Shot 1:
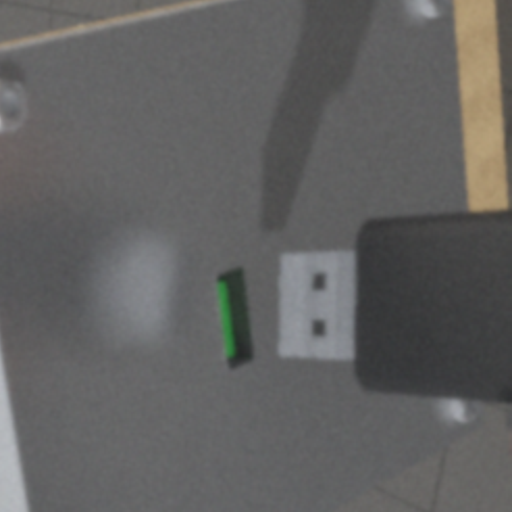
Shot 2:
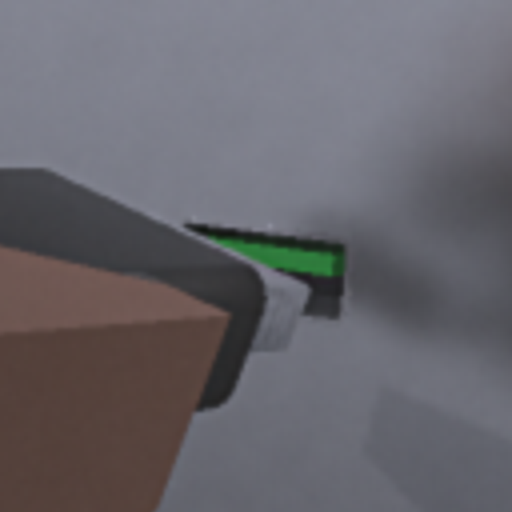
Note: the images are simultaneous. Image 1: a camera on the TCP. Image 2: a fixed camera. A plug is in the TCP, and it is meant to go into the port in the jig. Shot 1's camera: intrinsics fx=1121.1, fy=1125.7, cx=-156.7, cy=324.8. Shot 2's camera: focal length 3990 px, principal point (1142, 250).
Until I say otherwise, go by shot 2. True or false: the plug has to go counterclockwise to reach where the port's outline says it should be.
True.
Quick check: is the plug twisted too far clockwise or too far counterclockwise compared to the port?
clockwise
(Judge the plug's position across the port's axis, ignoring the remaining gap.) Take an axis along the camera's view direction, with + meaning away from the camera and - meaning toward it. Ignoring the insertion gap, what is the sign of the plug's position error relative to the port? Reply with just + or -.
-
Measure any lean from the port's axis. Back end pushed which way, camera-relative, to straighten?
Away from the camera.
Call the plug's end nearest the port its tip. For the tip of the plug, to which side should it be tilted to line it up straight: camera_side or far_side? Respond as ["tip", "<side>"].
["tip", "camera_side"]
